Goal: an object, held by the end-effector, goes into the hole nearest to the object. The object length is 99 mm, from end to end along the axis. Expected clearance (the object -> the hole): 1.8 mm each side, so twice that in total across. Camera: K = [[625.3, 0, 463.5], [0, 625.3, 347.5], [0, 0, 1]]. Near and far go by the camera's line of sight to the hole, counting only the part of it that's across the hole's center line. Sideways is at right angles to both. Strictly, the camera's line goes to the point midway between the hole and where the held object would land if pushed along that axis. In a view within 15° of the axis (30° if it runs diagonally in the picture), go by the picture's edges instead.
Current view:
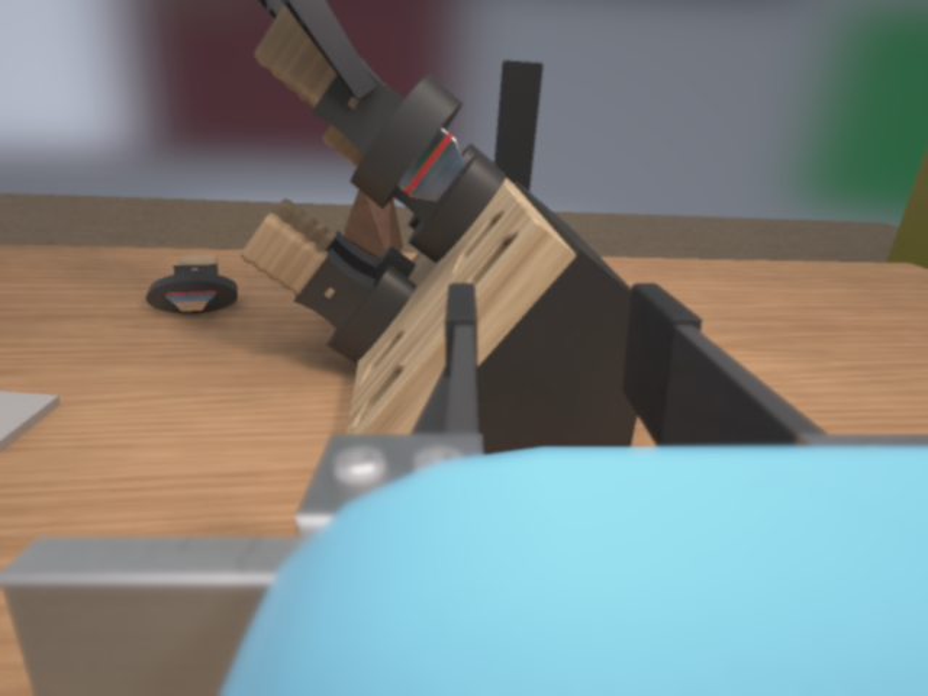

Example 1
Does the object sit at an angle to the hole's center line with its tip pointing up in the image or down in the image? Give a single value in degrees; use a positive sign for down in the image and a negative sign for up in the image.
+1

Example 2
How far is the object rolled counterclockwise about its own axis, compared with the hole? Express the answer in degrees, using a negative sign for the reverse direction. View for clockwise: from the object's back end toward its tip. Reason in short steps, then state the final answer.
Across its tip, its midline runs from [438, 200] to [465, 165]
Matched to the hole, that would run from [438, 200] to [465, 165]
So it's rolled about 0°
So: 0

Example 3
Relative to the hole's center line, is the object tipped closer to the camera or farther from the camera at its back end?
Farther

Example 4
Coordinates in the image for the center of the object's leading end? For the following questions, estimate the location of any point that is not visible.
[451, 183]

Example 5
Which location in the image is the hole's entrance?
[477, 239]

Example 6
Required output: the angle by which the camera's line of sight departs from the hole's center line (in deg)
76

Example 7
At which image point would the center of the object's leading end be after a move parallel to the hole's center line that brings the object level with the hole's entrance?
[494, 218]

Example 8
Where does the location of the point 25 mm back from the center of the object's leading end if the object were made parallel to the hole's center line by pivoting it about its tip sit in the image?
[406, 146]

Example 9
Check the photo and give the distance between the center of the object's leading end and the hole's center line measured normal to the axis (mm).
12.4
